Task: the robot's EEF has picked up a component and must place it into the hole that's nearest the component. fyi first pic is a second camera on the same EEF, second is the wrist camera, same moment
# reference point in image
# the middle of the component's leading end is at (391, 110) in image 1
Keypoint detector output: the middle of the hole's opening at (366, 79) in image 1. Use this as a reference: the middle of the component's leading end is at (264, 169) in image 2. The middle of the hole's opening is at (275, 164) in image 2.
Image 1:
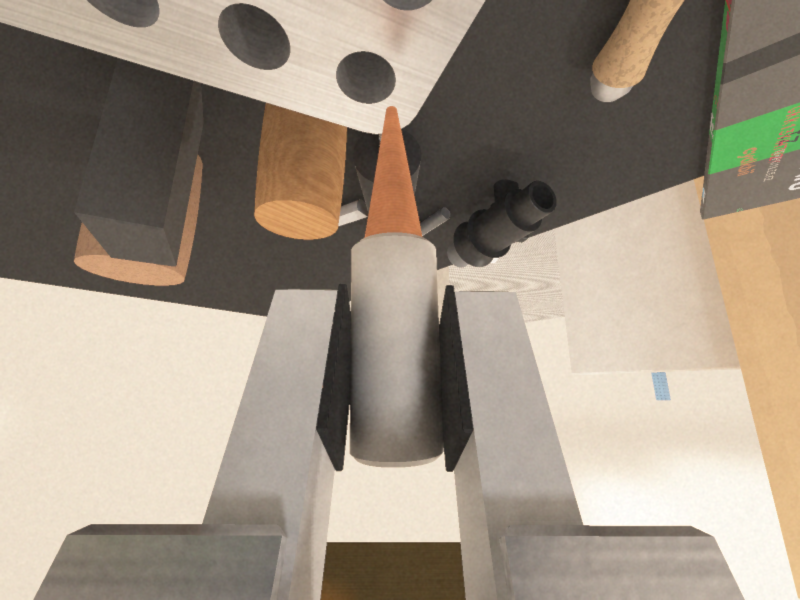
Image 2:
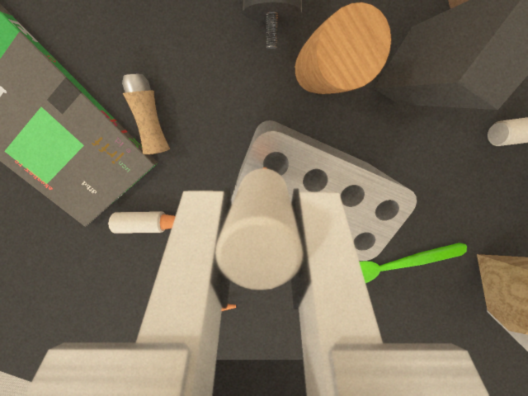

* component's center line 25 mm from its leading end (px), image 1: (393, 221)
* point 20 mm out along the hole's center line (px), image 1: (362, 159)
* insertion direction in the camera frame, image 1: [0.01, -0.96, 0.26]
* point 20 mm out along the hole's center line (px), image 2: (278, 177)
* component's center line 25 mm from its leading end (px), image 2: (263, 186)
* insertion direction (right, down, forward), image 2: [-0.01, -0.41, 0.91]
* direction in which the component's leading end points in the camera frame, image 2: [0.02, -0.36, 0.93]
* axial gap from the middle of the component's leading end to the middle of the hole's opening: 8.1 mm
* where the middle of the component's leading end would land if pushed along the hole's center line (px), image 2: (264, 164)
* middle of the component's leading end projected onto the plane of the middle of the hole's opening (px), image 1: (392, 79)
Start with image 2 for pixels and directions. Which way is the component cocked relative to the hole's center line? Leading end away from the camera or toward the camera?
away
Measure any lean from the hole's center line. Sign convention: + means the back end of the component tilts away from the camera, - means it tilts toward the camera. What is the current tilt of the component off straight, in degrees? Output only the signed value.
-4
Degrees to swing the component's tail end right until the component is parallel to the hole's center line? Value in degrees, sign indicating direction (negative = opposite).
1
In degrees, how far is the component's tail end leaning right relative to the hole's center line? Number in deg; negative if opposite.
-1
